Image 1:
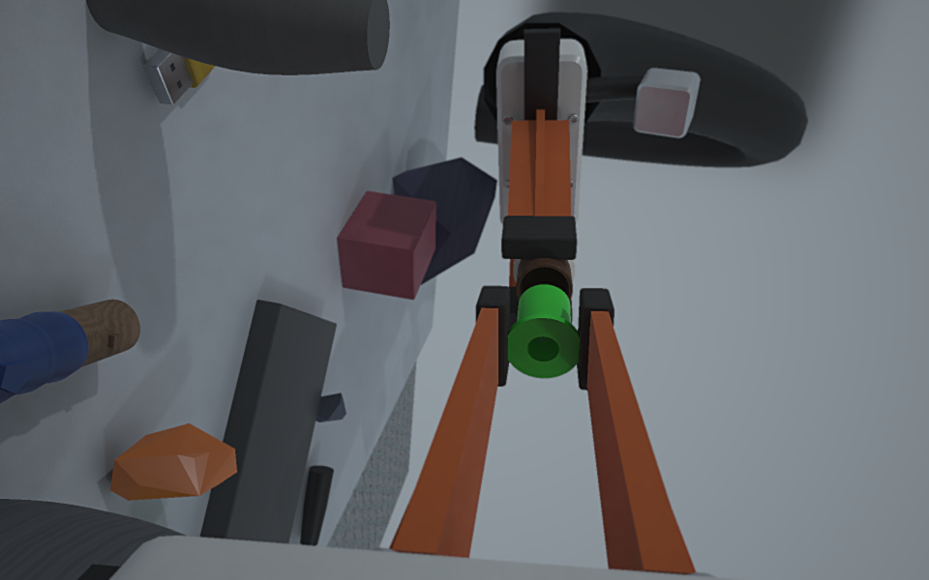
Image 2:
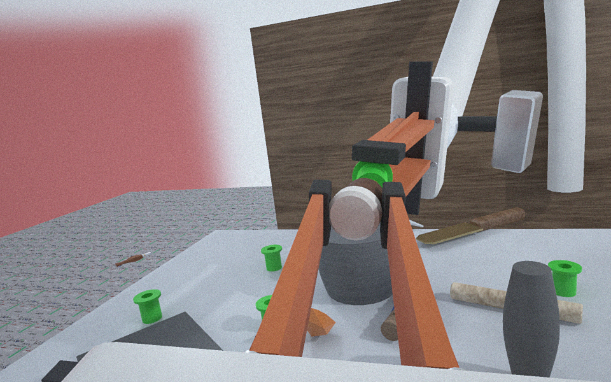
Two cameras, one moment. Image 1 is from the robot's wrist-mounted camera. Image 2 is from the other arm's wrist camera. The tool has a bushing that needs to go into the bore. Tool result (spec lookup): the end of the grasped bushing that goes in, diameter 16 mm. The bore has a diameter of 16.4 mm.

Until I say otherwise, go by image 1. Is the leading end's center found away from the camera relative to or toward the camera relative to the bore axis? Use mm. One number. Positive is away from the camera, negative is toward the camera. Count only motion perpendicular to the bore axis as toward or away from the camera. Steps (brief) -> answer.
Image 1: leading end at (544, 306), bore at (544, 290)
Image 2: leading end at (370, 188), bore at (365, 197)
Let g be the gap along the axis, d the offset away from image 1's camera, and s the offset to the right in image 1
s ≈ -0.1 mm
In image 1 it looks 5.0 mm out along the axis: 0.39 g + 0.92 d = 5.0
In image 2 it looks 5.1 mm out along the axis: 0.4 g - 0.41 d + 0.82 s = 5.1
Solving: g = 12.9 mm, d = 0.0 mm
=> 0.0
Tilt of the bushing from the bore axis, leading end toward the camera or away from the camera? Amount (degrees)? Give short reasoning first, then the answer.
If it were straight, the bushing would be seen about 25° from end-on
It's seen about 34° from end-on
Its back end leans 34 - 25 = 9° away from the camera, so its leading end points toward the camera
=> Toward, 9°
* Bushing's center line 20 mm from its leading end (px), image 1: (543, 346)
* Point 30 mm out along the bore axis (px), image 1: (544, 331)
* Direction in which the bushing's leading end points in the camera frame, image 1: [0.11, -0.54, 0.83]
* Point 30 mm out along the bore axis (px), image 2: (377, 178)
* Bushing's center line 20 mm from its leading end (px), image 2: (372, 177)
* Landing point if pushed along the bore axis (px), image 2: (365, 197)
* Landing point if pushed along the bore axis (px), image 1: (544, 290)
